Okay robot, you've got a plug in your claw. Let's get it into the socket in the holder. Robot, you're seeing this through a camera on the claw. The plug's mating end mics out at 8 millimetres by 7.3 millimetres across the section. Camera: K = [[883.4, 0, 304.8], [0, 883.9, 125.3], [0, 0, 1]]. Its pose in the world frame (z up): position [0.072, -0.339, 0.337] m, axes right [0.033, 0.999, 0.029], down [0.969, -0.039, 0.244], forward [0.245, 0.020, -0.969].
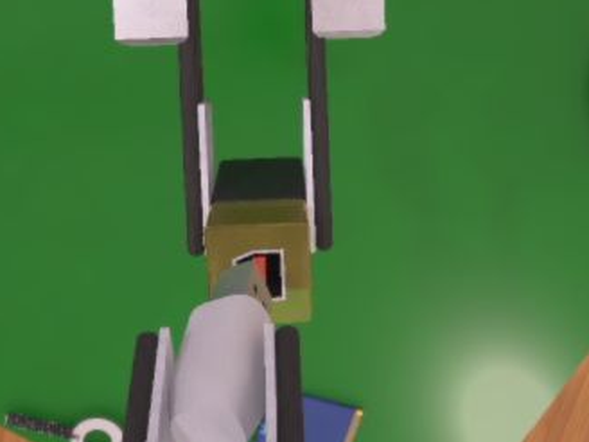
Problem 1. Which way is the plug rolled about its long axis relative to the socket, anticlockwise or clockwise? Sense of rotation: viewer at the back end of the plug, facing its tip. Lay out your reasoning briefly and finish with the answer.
Across its tip, its midline runs from x=223, y=290 to x=263, y=278
Matched to the socket, that would run from x=221, y=284 to x=264, y=284
So it's rolled about 19° anticlockwise
=> Anticlockwise

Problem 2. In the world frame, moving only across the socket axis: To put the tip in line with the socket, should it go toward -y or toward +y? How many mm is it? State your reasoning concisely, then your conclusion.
Move to the right ≈ 2.6 mm, along [0.11, 0.99, 0.00]
Move further from the camera ≈ 2.6 mm, along [0.99, -0.11, 0.00]
y: 2.6 × 0.99 + 2.6 × -0.11 = 2.3 mm
=> +y, 2.3 mm

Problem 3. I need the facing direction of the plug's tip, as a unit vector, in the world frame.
[-0.14, 0.10, -0.98]

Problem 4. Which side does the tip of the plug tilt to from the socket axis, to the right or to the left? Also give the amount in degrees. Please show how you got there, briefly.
Tip at x=243, y=284
30 mm back along its center line: x=214, y=406
If it were straight, that would be at x=235, y=378
The difference has a component of 18.9 px to the left
At about 7.47 px/mm, that's 18.9 / 7.47 = 2.5 mm
Its back end leans asin(2.5 / 30) = 5° that way, so its tip points to the right
=> Right, 5 degrees

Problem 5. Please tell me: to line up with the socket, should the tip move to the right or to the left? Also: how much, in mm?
Right, 2.6 mm

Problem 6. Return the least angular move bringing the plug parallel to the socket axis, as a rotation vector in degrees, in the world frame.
[-6, -8, 0]

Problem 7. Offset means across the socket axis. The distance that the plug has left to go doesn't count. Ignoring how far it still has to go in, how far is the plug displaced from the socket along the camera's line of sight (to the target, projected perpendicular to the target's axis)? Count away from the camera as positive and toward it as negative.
-2.6 mm

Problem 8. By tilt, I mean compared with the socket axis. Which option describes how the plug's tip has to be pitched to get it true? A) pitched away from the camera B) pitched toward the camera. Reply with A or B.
A

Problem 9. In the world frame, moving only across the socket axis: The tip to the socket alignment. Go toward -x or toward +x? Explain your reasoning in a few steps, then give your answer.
Move to the right ≈ 2.6 mm, along [0.11, 0.99, 0.00]
Move further from the camera ≈ 2.6 mm, along [0.99, -0.11, 0.00]
x: 2.6 × 0.11 + 2.6 × 0.99 = 2.9 mm
=> +x

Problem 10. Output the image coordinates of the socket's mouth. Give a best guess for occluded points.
x=259, y=275

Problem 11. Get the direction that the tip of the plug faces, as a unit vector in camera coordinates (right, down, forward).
[0.06, -0.38, 0.92]

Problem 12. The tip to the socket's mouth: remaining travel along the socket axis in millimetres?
9.8 mm

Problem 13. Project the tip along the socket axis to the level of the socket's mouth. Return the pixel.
x=245, y=261

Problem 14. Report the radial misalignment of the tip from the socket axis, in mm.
3.7 mm
